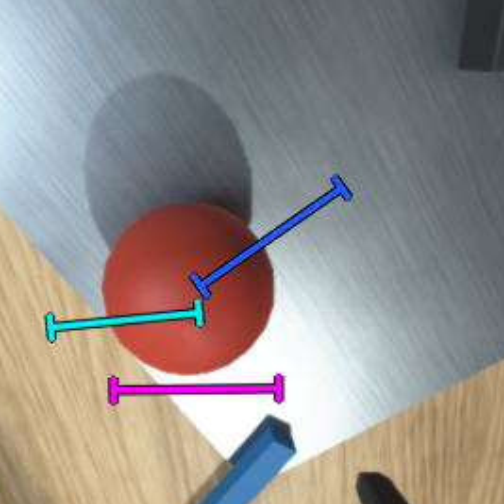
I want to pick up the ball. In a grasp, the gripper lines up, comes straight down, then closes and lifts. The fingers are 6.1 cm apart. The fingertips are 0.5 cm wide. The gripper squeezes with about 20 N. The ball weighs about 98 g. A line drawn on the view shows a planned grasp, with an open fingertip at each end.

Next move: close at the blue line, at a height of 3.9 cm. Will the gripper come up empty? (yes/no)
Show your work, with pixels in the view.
Open fingertips: (200, 286) and (341, 187)
Way in: a finger hits the ball at (198, 328).
Answer: yes
